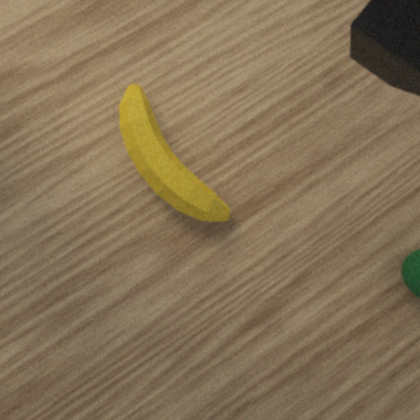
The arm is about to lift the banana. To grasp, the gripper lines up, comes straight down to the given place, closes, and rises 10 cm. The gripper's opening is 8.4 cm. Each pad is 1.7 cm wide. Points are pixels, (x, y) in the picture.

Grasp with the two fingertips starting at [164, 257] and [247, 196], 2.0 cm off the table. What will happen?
It slips out as the fingers close.
